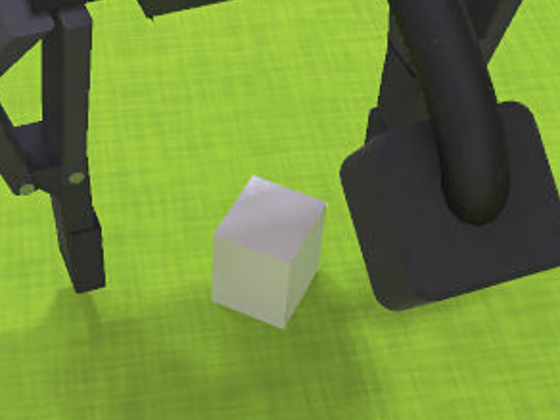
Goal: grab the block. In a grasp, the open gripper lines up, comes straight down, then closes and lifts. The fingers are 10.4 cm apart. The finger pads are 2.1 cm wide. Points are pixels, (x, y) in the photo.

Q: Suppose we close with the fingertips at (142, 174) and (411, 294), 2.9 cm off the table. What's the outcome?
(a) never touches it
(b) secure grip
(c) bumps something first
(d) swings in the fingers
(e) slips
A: b
